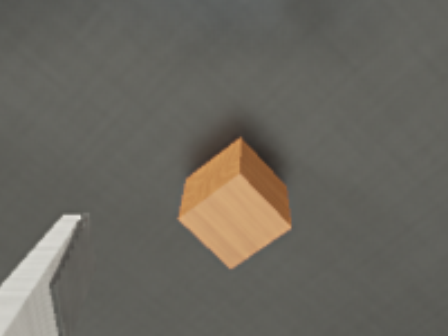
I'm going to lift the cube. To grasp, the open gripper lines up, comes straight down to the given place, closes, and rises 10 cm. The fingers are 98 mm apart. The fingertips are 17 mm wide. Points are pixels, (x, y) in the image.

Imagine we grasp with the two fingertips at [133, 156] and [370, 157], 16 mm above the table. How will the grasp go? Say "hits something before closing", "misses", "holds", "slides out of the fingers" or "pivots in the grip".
slides out of the fingers
